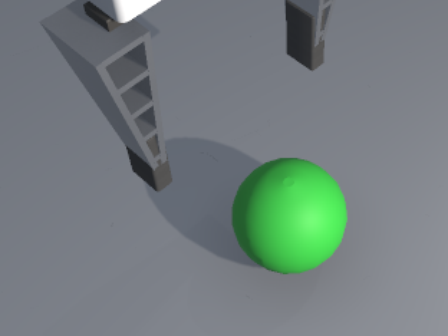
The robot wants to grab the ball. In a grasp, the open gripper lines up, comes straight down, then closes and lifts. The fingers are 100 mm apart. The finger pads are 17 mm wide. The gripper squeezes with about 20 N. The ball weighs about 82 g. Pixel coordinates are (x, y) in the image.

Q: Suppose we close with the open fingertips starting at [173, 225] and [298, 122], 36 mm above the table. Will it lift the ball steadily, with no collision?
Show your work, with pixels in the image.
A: Way in: clear.
The fingers overlap it by 4 mm from their tips.
They meet a corner or a slope.
That's too steep for friction to hold.
Answer: No.
